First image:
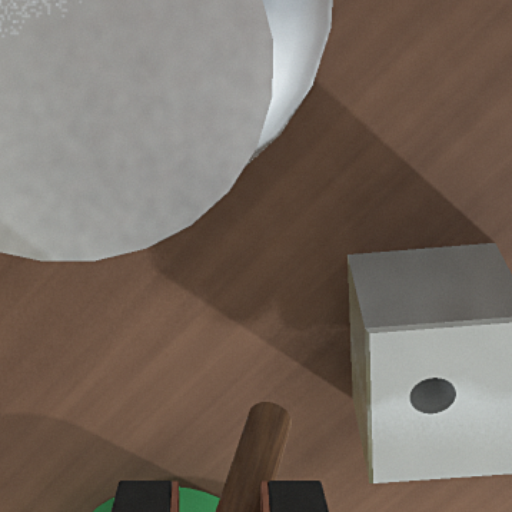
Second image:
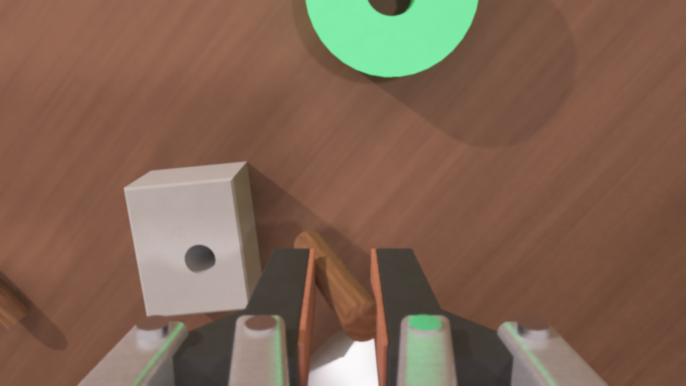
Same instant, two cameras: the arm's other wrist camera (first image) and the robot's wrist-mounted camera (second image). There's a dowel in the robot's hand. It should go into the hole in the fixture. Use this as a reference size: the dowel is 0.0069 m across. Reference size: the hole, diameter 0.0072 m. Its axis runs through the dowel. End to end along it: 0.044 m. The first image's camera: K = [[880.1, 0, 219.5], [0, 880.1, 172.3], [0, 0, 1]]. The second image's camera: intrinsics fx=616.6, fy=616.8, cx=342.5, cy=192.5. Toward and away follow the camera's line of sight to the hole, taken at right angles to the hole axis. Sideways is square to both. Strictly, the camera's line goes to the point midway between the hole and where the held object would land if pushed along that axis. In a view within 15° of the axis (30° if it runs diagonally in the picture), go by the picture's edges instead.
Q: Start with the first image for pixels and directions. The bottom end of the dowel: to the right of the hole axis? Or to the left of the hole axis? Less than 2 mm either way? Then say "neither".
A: Left

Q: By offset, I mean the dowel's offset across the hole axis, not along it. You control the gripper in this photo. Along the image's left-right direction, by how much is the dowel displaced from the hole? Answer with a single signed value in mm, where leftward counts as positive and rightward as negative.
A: +25.5 mm

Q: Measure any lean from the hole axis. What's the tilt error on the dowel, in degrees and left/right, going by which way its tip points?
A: 15° right
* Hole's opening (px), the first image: (432, 396)
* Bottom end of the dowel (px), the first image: (270, 419)
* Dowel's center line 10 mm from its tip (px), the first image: (255, 465)
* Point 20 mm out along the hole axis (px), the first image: (464, 496)
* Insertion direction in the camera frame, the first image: [0.00, -0.45, 0.89]
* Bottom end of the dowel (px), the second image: (308, 245)
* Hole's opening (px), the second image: (200, 259)
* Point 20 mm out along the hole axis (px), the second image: (177, 292)
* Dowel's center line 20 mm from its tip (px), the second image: (329, 274)
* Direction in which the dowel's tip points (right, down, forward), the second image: [-0.26, -0.21, 0.94]
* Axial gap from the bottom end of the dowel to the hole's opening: 1.0 mm
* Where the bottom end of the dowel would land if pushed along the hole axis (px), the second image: (308, 243)
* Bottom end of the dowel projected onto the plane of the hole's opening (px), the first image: (269, 414)

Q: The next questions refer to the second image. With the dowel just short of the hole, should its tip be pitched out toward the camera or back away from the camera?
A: Out toward the camera

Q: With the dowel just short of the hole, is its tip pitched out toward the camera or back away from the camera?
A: Back away from the camera

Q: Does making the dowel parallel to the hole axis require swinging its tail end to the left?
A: Yes

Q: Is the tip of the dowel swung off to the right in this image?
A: No.
